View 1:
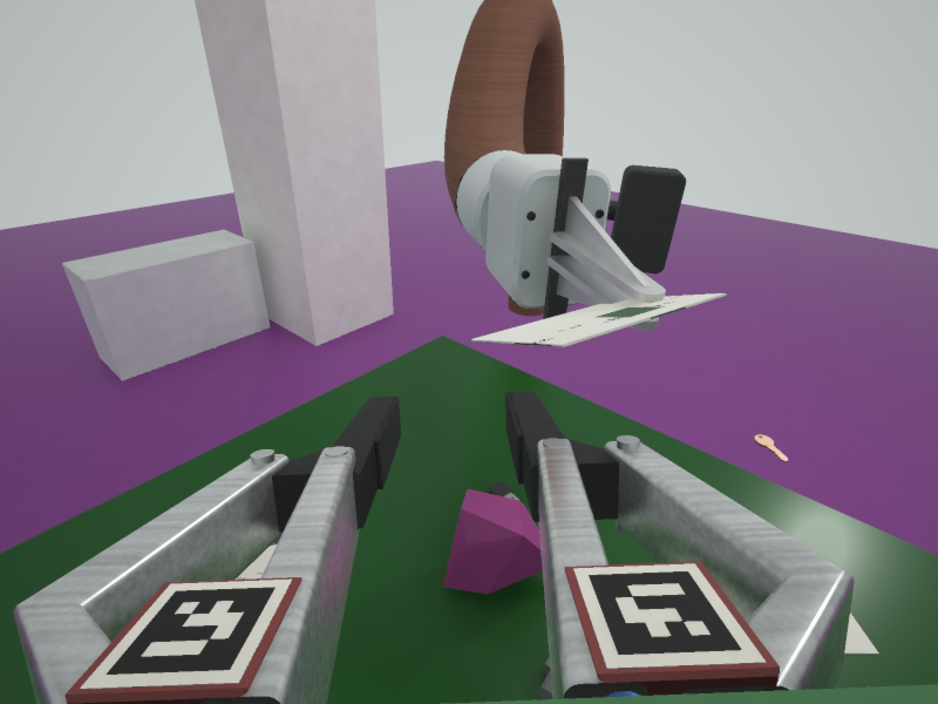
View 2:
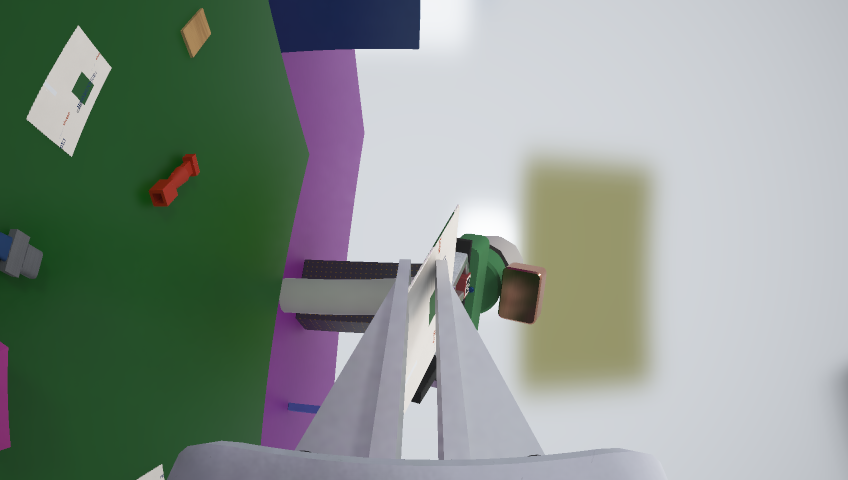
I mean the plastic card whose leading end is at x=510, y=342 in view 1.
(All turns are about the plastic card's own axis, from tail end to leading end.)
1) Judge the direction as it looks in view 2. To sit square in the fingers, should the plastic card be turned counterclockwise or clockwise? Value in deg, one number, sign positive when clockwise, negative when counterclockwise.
-23
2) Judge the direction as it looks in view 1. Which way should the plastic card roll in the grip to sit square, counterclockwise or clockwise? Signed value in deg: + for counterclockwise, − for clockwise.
-23
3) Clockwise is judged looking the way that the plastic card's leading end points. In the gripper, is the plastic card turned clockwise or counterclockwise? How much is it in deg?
clockwise, 23°
